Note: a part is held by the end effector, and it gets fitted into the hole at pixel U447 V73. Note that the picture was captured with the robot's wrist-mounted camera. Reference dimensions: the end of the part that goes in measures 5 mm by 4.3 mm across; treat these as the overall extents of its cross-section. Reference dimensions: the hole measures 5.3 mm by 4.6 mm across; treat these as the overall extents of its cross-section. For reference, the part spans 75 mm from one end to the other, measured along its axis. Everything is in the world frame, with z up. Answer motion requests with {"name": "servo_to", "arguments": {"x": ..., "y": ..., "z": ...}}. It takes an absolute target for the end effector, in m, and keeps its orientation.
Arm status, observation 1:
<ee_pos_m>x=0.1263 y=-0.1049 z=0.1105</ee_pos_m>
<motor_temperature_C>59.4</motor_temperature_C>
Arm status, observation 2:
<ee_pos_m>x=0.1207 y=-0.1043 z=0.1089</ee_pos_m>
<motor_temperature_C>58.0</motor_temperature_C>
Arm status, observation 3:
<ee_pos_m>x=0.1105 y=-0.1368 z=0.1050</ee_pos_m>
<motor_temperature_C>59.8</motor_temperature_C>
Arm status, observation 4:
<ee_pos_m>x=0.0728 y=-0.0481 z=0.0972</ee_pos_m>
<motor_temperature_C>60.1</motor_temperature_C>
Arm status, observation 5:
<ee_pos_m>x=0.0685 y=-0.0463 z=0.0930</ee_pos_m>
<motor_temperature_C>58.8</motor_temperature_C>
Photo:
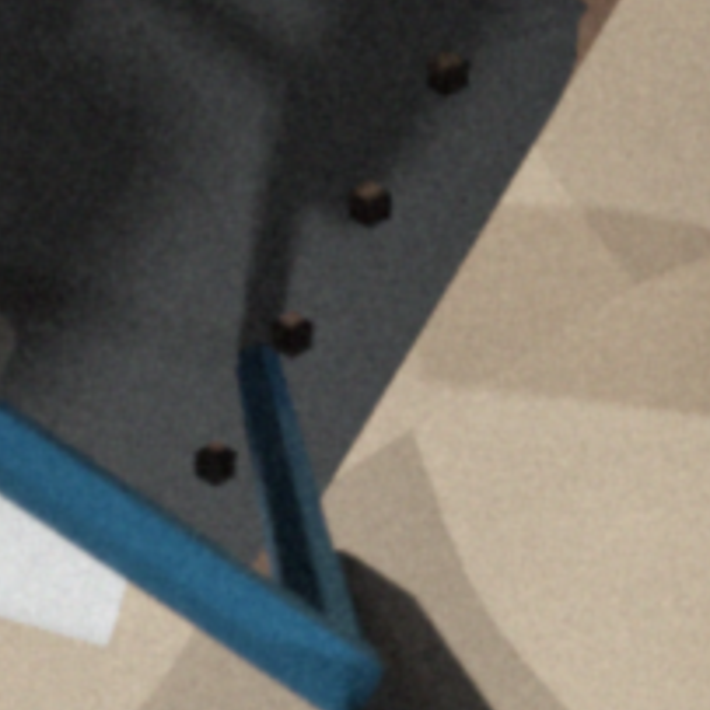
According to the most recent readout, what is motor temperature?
58.8 C
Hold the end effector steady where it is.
{"name": "servo_to", "arguments": {"x": 0.0685, "y": -0.0463, "z": 0.0930}}
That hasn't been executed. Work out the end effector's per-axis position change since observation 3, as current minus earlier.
x=-0.0420 y=0.0905 z=-0.0120
